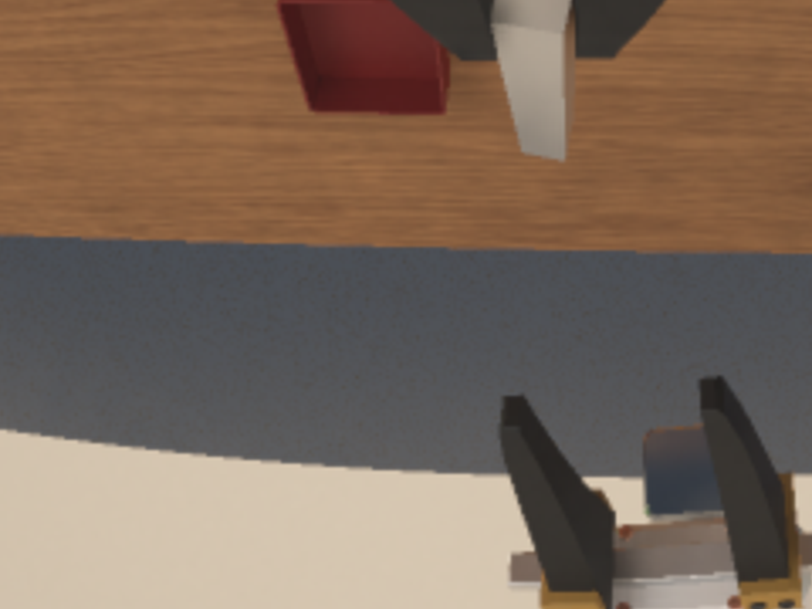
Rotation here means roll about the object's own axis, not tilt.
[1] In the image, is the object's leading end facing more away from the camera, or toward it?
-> Away
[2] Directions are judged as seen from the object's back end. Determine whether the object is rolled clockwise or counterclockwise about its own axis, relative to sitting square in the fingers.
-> Clockwise
